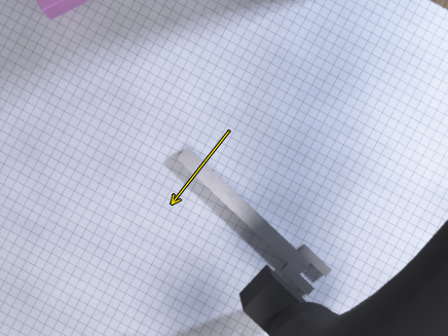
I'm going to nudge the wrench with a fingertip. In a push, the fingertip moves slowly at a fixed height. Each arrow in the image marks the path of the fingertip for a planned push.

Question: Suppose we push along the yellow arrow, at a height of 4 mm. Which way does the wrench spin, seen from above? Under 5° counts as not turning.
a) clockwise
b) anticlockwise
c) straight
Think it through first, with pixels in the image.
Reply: The push goes from (229, 131) to (171, 203).
In the image, it goes mostly down.
The center of mass is at (257, 223).
The push's line passes left of the center of mass.
Pushing down, left of the center of mass, turns it counterclockwise.
Answer: b
